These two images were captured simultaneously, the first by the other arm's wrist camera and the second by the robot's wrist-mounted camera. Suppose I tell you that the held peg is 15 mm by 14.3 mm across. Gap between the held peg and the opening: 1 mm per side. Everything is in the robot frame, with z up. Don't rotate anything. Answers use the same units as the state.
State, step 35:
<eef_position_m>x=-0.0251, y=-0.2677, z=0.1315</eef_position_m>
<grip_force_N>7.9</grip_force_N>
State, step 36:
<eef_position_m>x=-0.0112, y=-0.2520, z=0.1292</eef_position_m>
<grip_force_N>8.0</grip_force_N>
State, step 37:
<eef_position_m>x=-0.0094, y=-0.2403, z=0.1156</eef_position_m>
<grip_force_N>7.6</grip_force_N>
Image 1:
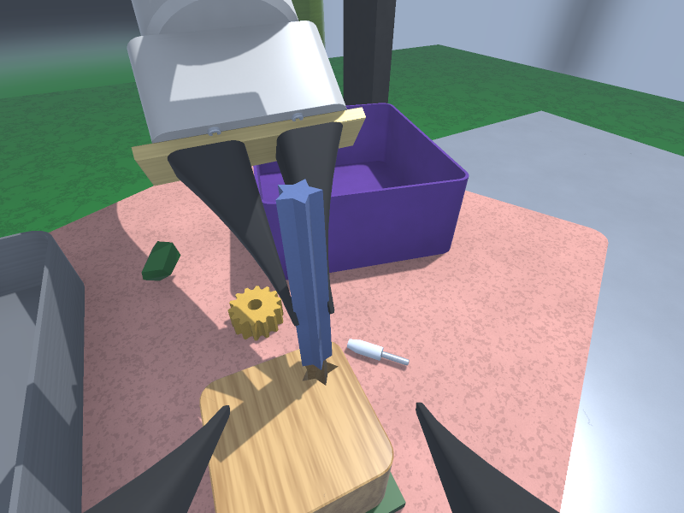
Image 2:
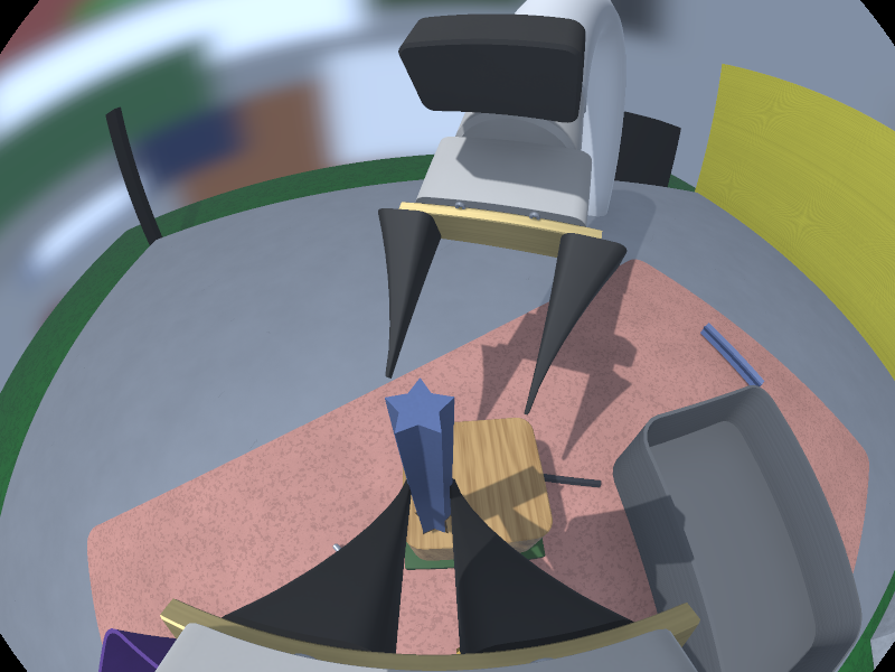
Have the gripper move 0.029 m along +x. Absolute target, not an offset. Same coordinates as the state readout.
x=0.0196, y=-0.2403, z=0.1156
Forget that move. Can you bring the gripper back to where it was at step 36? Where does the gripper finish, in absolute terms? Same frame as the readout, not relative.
x=-0.0112, y=-0.2520, z=0.1292
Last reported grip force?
7.6 N
